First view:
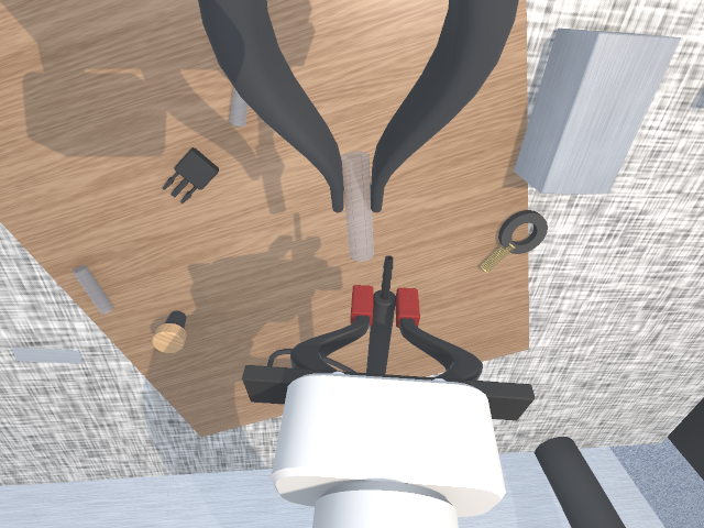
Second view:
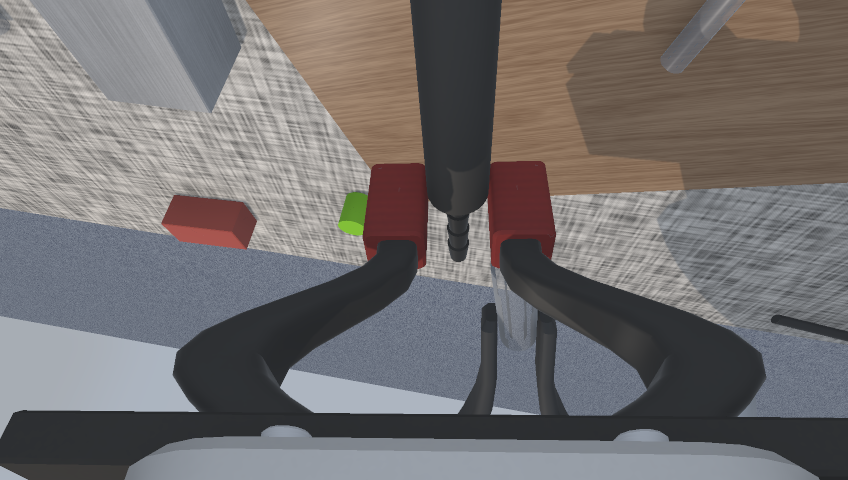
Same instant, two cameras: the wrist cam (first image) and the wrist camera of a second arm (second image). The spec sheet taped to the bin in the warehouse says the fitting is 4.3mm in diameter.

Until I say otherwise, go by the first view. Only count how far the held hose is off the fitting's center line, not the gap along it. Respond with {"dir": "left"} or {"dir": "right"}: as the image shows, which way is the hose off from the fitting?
{"dir": "left"}
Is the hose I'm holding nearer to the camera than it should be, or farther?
It's nearer than it should be.
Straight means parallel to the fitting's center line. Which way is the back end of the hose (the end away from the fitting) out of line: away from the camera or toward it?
Away from the camera
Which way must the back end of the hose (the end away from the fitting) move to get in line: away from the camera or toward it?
Toward it
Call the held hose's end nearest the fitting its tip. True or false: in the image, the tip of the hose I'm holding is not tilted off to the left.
True
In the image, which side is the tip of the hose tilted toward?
Right
